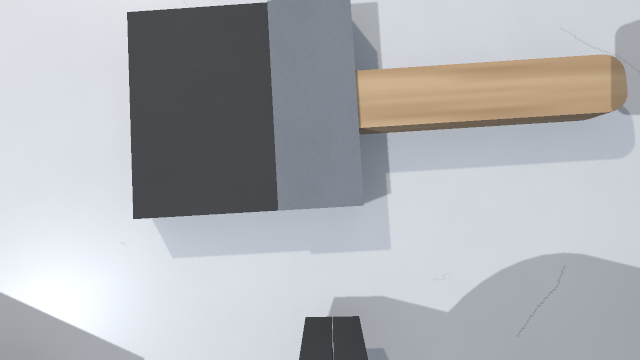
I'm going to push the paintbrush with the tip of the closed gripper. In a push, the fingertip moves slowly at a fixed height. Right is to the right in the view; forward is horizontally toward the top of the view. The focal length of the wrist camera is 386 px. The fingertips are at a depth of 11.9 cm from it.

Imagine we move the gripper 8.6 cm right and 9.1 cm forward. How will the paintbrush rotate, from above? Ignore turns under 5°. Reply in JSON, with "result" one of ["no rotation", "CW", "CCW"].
{"result": "CCW"}

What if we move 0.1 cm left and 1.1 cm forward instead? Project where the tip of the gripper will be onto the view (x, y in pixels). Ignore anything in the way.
(328, 297)

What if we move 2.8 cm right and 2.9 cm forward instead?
(420, 239)
